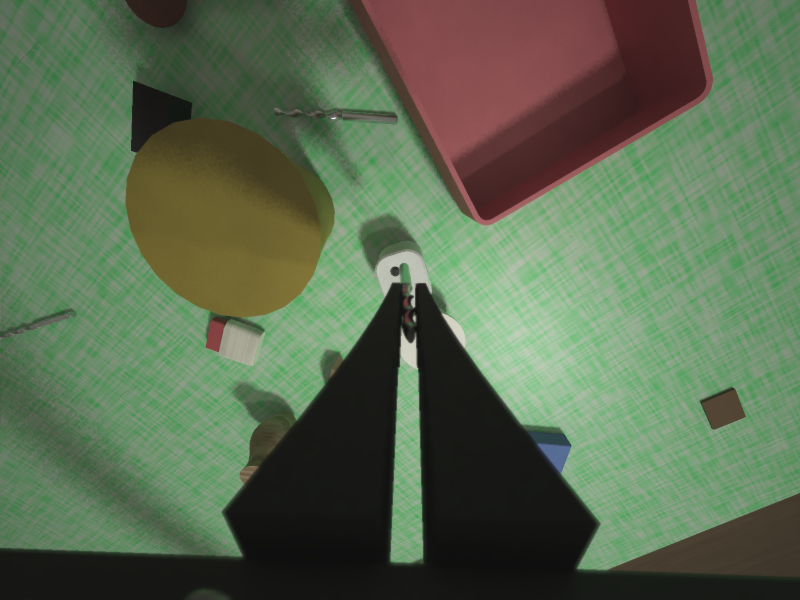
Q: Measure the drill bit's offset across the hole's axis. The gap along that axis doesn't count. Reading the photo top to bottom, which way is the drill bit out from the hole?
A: Toward the top
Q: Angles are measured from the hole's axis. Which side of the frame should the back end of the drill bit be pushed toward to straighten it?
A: Left
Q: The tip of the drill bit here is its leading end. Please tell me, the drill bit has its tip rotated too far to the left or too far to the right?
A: Too far to the left.
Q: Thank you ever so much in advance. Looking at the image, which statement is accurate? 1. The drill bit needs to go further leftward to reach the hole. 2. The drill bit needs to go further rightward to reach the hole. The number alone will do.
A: 1
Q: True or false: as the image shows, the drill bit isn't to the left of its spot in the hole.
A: True
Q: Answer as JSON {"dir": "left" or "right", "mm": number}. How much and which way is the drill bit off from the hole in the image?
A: {"dir": "right", "mm": 6}
